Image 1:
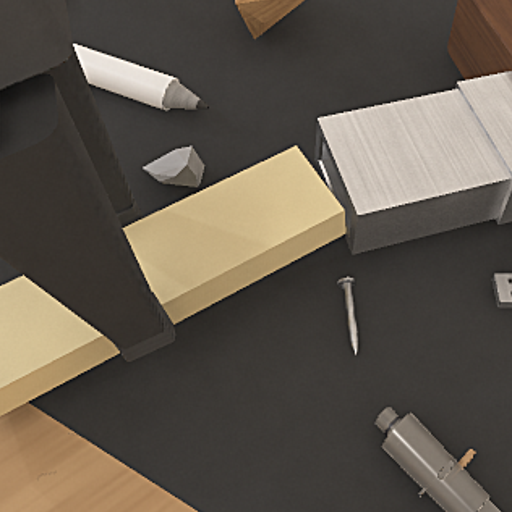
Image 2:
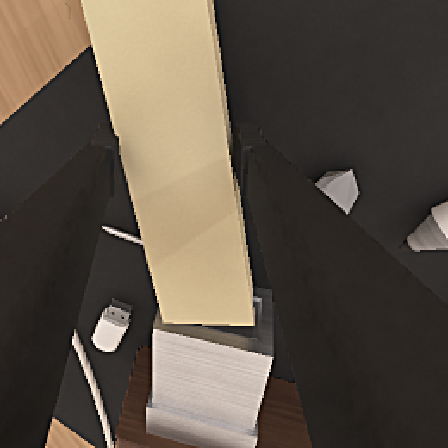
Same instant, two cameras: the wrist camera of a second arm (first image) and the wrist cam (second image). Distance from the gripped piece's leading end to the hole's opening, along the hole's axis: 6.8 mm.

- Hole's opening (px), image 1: (334, 184)
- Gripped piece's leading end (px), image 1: (320, 188)
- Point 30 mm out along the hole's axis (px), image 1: (260, 202)
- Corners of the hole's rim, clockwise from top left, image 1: (321, 137), (351, 211), (348, 234), (319, 161)
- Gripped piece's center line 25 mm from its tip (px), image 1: (262, 217)
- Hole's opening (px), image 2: (215, 308)
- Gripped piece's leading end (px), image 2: (209, 306)
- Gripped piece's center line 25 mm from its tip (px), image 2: (200, 260)
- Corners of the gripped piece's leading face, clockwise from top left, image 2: (169, 289), (253, 290), (254, 325), (163, 323)
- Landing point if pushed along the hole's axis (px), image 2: (208, 316)
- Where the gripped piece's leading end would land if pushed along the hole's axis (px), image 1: (337, 184)
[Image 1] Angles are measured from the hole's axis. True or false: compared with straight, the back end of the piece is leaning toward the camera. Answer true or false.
true
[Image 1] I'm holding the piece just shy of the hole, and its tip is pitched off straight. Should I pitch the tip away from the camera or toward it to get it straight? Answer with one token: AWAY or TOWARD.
TOWARD
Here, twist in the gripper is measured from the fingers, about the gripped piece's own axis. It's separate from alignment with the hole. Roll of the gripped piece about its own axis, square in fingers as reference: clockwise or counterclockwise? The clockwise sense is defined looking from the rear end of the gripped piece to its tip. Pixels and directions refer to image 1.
Clockwise
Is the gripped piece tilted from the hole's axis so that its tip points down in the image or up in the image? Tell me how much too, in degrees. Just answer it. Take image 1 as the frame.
13.0° up
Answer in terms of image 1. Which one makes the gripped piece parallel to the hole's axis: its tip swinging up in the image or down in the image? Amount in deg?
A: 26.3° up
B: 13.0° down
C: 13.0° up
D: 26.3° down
B
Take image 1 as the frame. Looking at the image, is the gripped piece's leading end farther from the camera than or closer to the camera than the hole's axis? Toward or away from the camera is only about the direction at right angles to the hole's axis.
Closer
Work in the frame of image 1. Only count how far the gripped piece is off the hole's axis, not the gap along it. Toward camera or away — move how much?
4.7 mm away from the camera.
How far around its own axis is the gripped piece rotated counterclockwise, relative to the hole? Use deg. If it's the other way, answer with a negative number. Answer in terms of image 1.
+3.4
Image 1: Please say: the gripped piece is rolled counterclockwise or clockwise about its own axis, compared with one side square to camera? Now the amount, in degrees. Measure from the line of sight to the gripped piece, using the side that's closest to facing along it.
34.1° counterclockwise
